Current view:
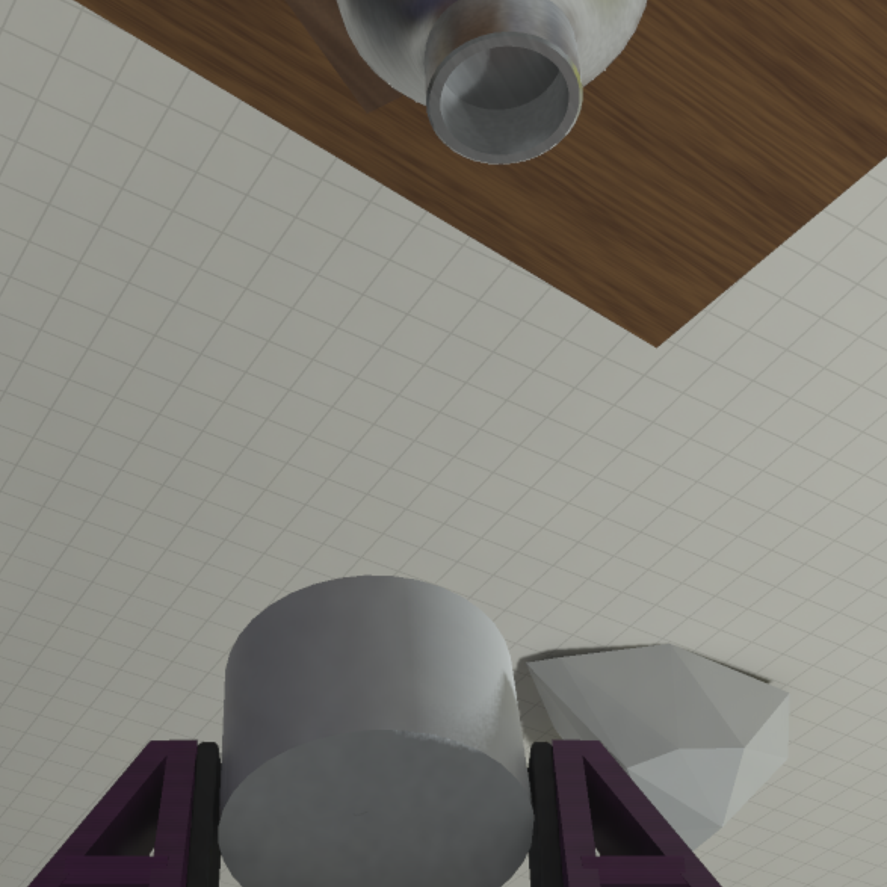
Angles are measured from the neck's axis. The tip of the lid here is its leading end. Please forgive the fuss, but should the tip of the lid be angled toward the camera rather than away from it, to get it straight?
Yes
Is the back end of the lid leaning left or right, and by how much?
Right, 3.0°
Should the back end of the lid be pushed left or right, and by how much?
Left, 3.0°
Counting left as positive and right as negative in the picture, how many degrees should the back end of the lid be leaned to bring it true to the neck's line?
3.0°
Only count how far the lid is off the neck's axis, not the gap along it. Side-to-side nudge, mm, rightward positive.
16.2 mm
